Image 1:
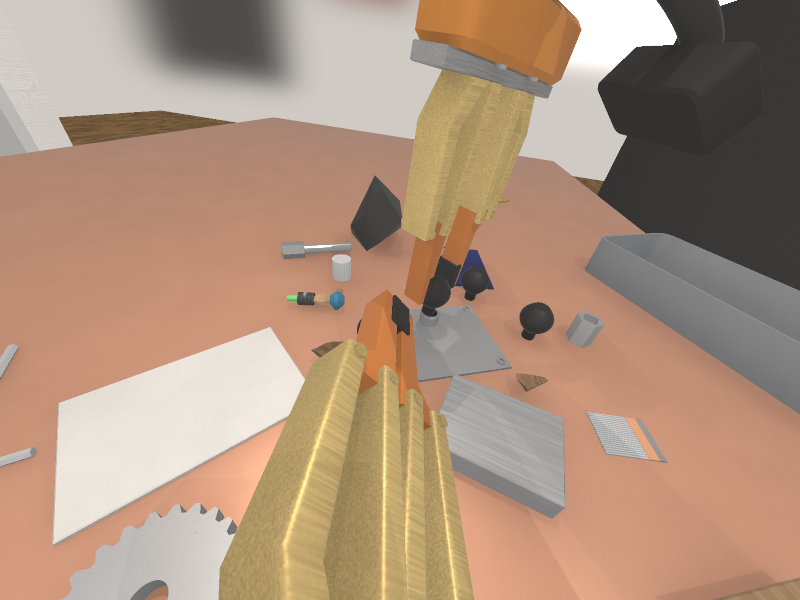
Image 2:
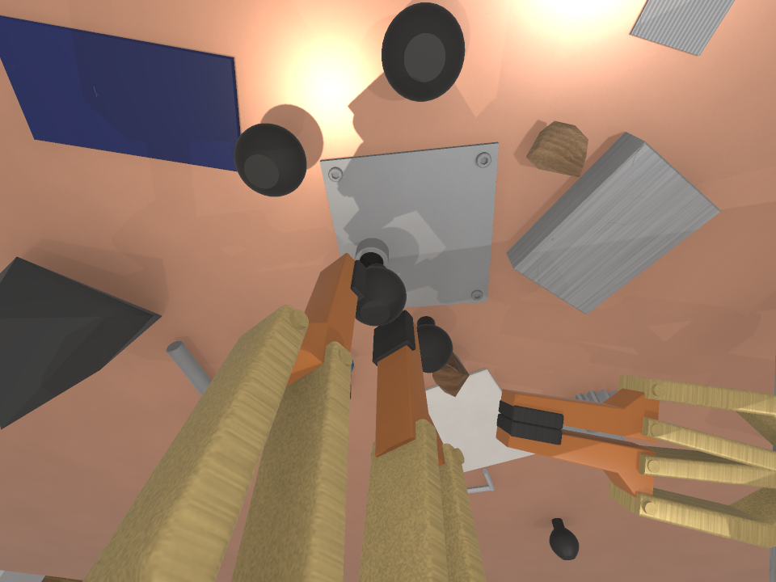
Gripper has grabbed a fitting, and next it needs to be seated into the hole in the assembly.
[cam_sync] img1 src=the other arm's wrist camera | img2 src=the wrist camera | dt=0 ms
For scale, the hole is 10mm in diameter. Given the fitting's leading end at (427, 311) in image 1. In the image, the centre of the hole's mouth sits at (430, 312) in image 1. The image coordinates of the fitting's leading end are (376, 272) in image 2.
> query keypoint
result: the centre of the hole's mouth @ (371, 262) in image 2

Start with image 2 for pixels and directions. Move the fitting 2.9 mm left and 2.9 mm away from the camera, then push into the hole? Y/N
No. That move goes the wrong way. Tilt the fitting's back end 4° away from the camera, pivoting on its tip. Shift the fitting 2.9 mm left and 2.9 mm towards the camera. Then slide it straight in.
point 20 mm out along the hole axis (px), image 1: (435, 291)
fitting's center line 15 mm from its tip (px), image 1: (432, 295)
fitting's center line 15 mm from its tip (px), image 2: (376, 291)
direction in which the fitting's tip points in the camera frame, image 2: [-0.01, -0.55, 0.84]
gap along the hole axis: 2.9 mm
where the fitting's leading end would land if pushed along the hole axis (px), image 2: (377, 268)
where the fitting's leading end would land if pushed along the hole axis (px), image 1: (427, 314)
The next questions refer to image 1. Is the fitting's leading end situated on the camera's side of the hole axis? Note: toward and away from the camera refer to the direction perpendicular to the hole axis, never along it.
yes
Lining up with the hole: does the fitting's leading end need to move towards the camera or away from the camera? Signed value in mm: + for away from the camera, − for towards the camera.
3.5
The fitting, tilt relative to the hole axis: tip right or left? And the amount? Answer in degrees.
4° left
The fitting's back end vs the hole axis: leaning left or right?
right
